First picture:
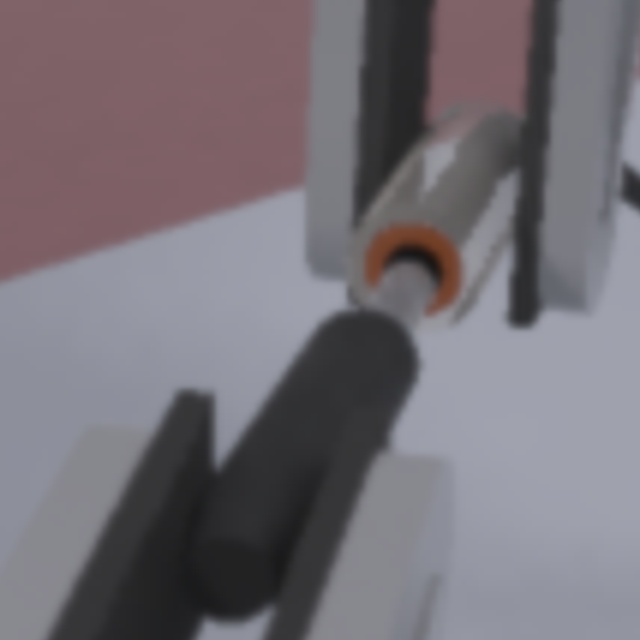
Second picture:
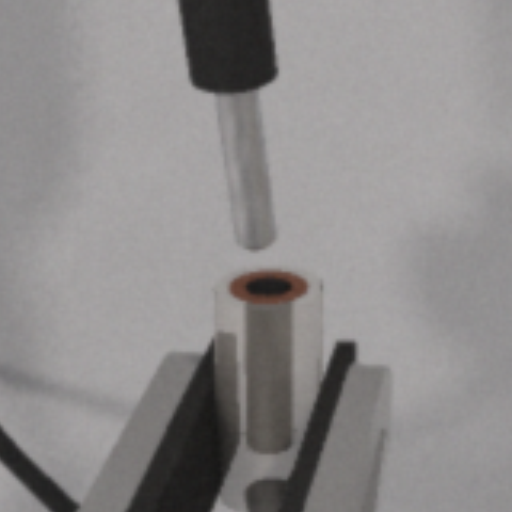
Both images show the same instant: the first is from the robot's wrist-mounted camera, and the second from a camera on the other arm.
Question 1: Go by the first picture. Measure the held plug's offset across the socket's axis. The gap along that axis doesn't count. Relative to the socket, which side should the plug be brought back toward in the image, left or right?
Left
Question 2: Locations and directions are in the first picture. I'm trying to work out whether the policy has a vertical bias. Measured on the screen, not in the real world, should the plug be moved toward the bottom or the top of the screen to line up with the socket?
Bottom
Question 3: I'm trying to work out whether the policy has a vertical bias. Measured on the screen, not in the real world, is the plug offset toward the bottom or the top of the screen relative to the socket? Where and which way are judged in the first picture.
Top
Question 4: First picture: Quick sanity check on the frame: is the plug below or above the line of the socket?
Above
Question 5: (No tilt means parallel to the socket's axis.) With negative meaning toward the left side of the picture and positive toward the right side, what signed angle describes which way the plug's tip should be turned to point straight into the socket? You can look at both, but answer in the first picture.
+5°
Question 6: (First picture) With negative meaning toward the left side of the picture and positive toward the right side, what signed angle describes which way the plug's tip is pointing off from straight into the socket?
-5°
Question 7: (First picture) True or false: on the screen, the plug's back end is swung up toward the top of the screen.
True
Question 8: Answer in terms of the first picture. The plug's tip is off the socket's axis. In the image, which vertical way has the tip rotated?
Down
